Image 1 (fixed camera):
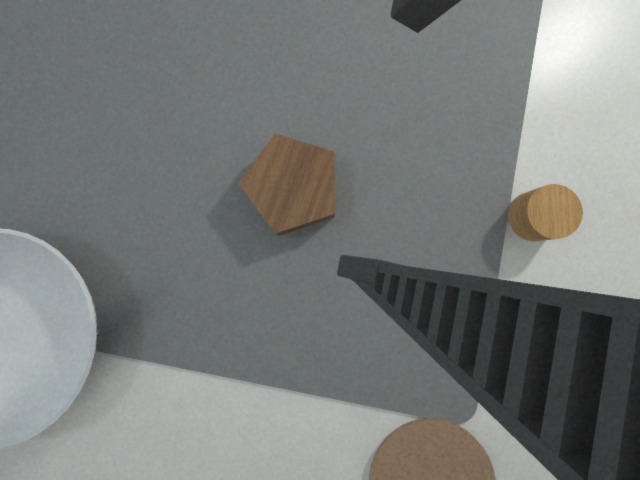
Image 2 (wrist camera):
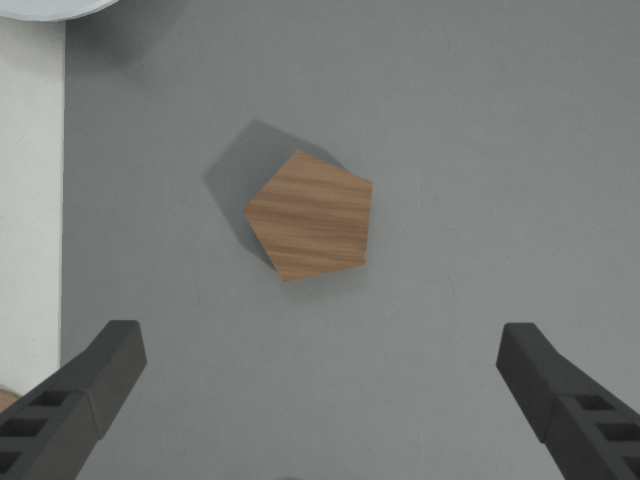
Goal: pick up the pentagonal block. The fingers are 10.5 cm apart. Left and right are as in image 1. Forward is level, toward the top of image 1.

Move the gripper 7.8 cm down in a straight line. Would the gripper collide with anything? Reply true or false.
false
